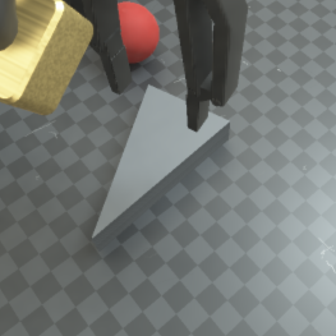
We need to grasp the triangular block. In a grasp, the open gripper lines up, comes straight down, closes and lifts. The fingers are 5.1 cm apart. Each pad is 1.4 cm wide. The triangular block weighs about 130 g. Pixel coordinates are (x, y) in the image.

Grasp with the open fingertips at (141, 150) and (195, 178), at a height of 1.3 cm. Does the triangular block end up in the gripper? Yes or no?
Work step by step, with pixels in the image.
Way in: a finger hits the triangular block at (133, 147).
Answer: No
